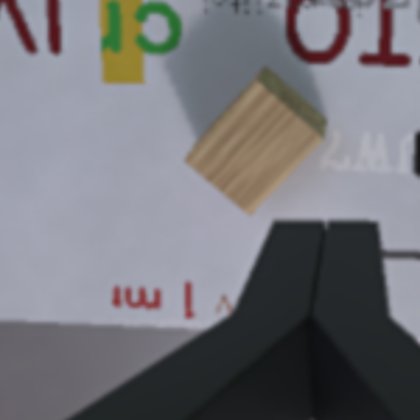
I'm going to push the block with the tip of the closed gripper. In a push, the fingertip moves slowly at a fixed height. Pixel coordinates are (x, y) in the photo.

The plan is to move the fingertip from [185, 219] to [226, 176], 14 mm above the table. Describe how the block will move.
It slides along with almost no turn.
